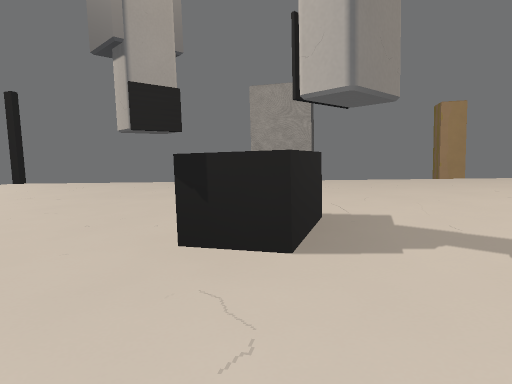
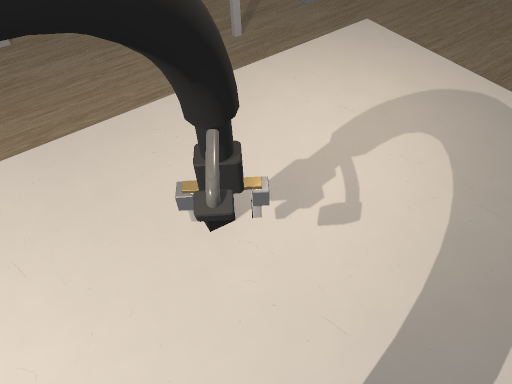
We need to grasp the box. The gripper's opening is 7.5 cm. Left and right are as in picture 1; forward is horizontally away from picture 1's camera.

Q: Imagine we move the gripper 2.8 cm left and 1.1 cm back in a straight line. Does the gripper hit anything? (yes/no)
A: no
